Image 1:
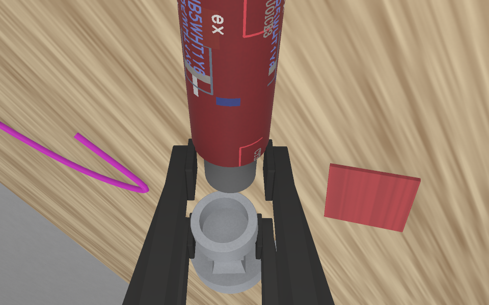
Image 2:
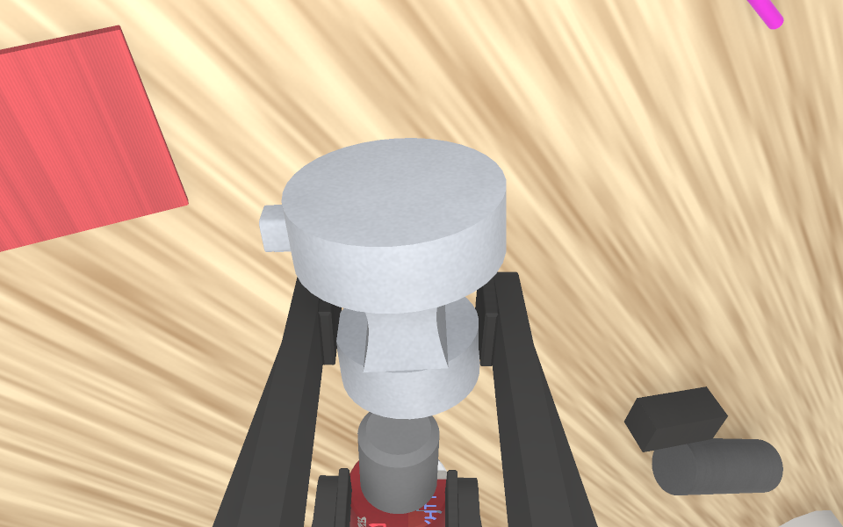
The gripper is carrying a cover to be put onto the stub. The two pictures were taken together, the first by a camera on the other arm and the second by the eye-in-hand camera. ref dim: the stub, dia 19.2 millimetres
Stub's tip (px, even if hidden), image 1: [230, 174]
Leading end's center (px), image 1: [223, 219]
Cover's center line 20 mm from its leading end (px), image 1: [227, 237]
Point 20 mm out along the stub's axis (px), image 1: [230, 202]
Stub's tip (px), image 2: [398, 427]
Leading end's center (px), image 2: [410, 369]
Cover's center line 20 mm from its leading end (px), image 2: [403, 291]
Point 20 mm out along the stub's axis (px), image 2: [398, 368]
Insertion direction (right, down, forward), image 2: [-0.02, 0.78, 0.63]
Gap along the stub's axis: 25.4 mm
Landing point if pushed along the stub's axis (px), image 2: [409, 446]
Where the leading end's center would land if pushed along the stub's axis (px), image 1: [223, 186]
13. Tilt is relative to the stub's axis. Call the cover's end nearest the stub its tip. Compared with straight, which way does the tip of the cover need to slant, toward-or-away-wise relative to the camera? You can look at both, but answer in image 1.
Away from the camera
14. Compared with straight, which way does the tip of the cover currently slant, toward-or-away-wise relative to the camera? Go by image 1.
Toward the camera
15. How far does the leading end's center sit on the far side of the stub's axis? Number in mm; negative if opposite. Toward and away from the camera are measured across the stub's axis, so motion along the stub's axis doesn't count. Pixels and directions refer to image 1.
-5.2
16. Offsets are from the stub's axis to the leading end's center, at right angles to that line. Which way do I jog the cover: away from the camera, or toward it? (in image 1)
away
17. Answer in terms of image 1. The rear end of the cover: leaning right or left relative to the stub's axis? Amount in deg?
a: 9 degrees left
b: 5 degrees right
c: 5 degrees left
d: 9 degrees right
b
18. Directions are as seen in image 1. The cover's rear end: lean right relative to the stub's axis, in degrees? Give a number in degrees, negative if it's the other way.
5
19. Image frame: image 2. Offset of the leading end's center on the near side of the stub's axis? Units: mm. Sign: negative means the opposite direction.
5.3
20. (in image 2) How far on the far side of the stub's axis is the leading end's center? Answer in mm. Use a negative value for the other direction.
-5.3
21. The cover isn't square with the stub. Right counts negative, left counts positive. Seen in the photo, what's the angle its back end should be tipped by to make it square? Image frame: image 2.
-4°
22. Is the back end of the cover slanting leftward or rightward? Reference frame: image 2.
It slants leftward.
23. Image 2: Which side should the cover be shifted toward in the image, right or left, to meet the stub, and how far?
Left, 2.6 mm
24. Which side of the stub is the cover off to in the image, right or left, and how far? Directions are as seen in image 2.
Right, 2.6 mm
